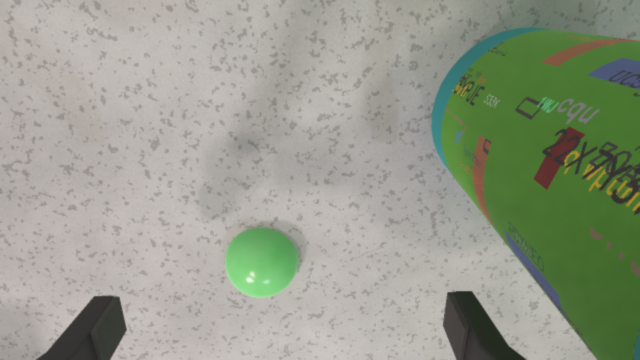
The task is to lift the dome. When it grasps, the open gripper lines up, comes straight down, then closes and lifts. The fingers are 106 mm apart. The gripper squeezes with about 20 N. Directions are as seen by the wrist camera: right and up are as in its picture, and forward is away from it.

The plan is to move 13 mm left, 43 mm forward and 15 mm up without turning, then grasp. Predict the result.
It slips out of the fingers as they lift.

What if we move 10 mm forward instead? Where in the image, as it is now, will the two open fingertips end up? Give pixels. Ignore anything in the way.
(136, 304) and (436, 300)

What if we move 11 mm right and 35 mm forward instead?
(188, 286) and (446, 283)

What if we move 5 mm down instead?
(123, 329) and (444, 324)

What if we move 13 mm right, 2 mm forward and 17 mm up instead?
(166, 261) and (482, 257)

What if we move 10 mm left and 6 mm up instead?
(92, 296) and (413, 291)
